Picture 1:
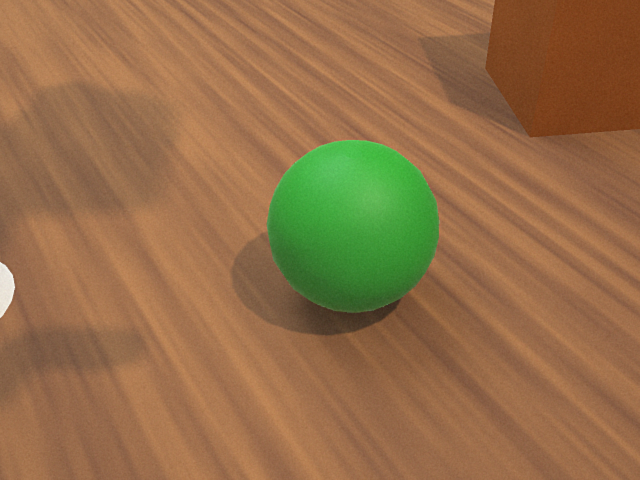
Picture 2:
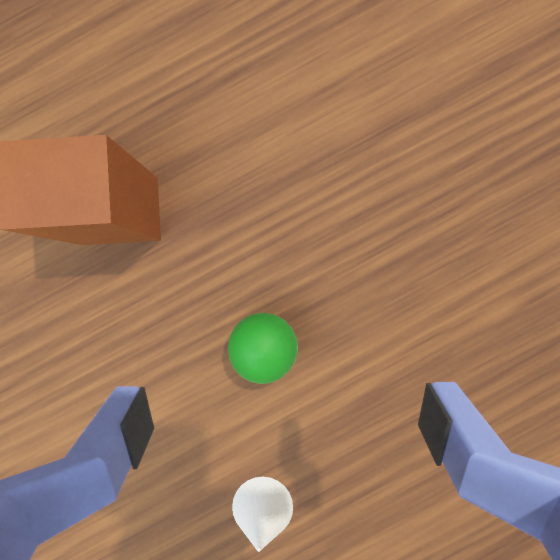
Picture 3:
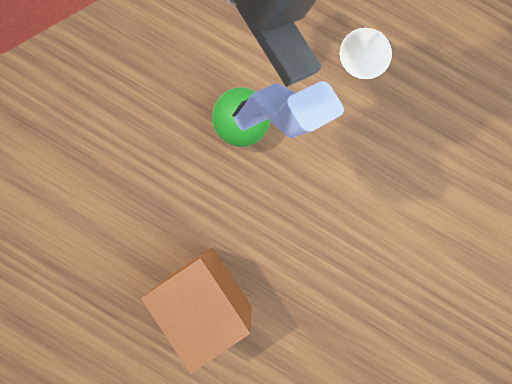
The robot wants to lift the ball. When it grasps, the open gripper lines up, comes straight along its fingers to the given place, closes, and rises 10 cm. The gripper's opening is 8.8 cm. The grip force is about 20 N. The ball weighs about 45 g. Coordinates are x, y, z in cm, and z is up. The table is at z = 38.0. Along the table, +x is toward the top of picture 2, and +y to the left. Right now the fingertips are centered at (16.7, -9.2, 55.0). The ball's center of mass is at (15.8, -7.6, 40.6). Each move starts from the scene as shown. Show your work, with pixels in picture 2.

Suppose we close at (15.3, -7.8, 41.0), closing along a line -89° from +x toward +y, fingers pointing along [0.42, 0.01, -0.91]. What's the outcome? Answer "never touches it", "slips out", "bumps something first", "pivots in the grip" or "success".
Open fingertips: (206, 356) and (325, 354)
Their height above the table: 3.0 cm
Way in: clear.
The fingers overlap it by 2.0 cm from their tips.
Width at the pads: 5.0 cm
Once gripped, the pads press on it about 10° from head-on.
Weight: about 45 g
Center of mass: (263, 347)
The pads can hold that.
Answer: success

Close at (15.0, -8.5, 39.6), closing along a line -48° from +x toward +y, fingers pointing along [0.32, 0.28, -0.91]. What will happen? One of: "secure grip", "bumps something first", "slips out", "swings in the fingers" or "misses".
Open fingertips: (232, 393) and (316, 318)
Their height above the table: 1.6 cm
Way in: clear.
The fingers overlap it by 2.9 cm from their tips.
Width at the pads: 4.9 cm
Once gripped, the pads press on it about 20° from head-on.
Weight: about 45 g
Center of mass: (263, 347)
The pads can hold that.
Answer: secure grip

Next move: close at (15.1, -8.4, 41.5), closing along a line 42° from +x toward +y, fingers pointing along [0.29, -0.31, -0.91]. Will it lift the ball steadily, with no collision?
Open fingertips: (233, 314) and (314, 404)
Their height above the table: 3.5 cm
Way in: clear.
The fingers overlap it by 1.9 cm from their tips.
Width at the pads: 4.9 cm
Once gripped, the pads press on it about 10° from head-on.
Weight: about 45 g
Center of mass: (263, 347)
The pads can hold that.
Answer: Yes
